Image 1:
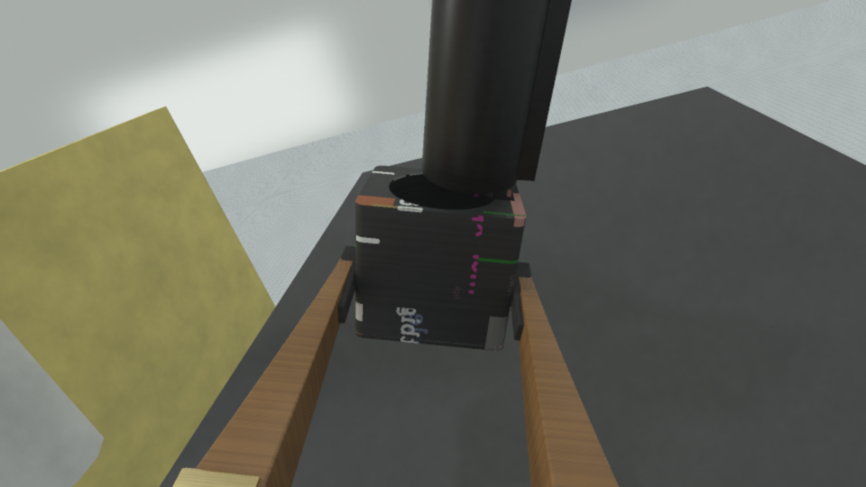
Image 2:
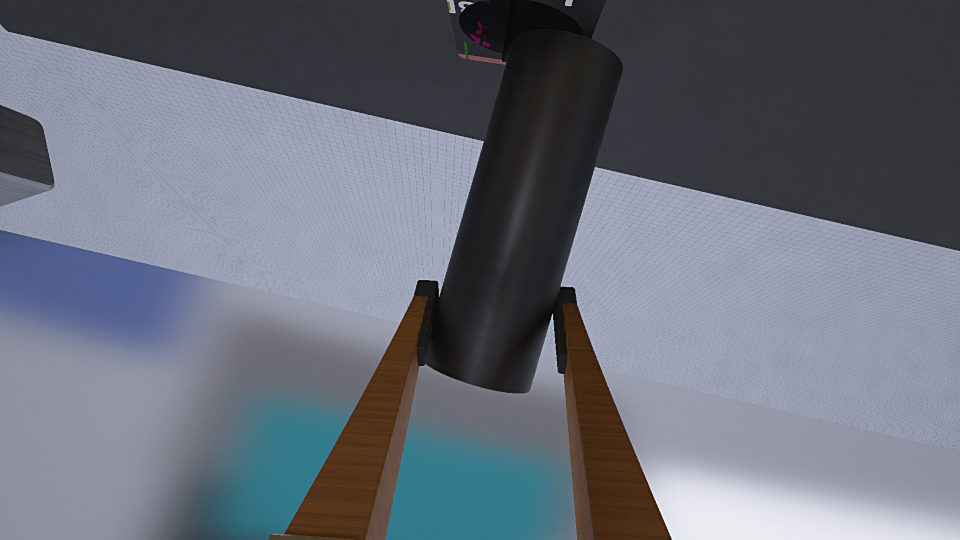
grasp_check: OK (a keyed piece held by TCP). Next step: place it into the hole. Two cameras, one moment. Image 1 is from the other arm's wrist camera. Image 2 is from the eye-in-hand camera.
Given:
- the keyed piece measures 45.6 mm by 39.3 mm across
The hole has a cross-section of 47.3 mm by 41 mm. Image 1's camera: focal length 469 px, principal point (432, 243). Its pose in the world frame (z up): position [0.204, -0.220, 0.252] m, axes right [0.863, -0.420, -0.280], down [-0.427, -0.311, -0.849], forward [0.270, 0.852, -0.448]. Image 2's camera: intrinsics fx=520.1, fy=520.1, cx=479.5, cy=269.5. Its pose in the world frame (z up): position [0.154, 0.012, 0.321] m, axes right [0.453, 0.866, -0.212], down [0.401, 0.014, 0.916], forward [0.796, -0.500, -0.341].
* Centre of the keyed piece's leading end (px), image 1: (469, 171)
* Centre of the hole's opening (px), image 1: (442, 189)
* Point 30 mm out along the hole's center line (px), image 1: (450, 108)
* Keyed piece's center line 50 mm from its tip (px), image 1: (485, 40)
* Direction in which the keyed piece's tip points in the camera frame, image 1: [-0.07, 0.84, 0.54]
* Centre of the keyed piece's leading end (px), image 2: (566, 58)
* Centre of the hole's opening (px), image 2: (520, 31)
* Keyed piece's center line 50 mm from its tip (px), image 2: (526, 198)
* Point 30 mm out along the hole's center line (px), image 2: (505, 122)
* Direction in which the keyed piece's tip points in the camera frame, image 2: [0.28, -0.96, -0.01]
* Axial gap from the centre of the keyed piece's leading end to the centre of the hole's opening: 2 mm
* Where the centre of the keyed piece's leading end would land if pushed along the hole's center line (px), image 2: (567, 51)
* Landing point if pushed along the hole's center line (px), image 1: (468, 177)
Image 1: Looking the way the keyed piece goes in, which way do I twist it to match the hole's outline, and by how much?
Clockwise, 4°
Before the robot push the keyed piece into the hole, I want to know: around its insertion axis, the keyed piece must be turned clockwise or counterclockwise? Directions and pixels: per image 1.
Clockwise
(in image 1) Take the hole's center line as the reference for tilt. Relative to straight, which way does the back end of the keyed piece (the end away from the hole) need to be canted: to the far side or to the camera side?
Far side
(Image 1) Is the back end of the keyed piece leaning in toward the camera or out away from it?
toward
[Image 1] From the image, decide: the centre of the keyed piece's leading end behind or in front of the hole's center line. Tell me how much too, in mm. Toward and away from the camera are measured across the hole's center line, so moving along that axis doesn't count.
Behind, 17 mm
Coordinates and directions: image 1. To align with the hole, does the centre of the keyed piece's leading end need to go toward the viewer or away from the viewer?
Toward
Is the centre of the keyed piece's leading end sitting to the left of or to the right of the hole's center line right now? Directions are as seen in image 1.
Right
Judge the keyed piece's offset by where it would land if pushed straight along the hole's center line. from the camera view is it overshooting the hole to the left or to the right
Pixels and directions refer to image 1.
to the right
